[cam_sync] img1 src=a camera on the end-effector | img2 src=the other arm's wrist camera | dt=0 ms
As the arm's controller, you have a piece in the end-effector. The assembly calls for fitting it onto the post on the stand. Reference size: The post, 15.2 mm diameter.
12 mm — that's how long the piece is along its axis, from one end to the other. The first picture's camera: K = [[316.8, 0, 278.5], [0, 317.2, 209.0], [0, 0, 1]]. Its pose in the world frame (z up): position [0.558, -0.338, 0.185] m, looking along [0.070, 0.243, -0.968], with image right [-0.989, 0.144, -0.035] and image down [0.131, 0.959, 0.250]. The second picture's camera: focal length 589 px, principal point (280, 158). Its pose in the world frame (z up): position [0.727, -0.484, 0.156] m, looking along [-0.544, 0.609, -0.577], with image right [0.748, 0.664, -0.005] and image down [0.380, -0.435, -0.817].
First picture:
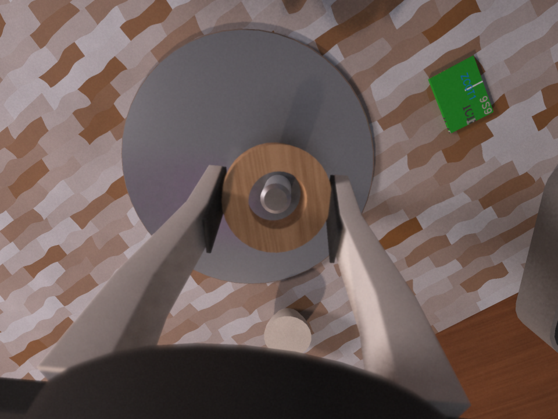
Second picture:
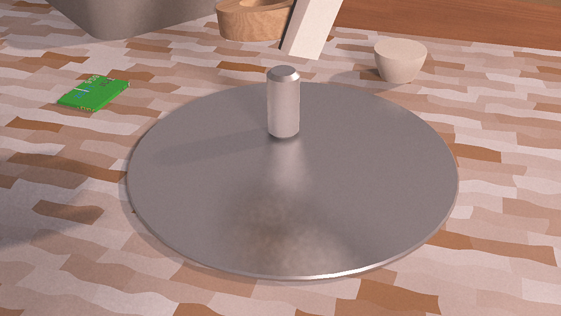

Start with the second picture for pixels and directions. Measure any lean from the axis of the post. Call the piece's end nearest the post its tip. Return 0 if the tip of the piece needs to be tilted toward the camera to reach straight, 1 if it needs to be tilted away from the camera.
1

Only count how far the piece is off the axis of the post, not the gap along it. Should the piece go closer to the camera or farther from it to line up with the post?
Farther

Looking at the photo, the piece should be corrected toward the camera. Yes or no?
No

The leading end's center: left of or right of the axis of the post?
Left

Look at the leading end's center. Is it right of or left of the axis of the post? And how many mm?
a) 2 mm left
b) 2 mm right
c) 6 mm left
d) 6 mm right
c

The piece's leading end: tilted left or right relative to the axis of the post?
Right

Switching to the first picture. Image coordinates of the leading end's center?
(273, 194)

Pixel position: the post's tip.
(275, 199)

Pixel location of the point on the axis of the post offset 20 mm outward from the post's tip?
(273, 209)

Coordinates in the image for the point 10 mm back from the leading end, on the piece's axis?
(277, 200)

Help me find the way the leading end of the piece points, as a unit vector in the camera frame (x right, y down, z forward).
[-0.15, -0.26, 0.95]

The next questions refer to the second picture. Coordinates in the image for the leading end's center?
(269, 27)

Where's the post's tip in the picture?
(283, 70)

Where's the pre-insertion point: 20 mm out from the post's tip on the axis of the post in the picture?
(283, 28)

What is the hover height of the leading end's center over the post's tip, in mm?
22 mm

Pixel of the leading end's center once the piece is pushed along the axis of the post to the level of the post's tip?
(270, 75)

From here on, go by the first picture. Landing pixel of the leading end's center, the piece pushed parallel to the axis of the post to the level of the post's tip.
(276, 184)
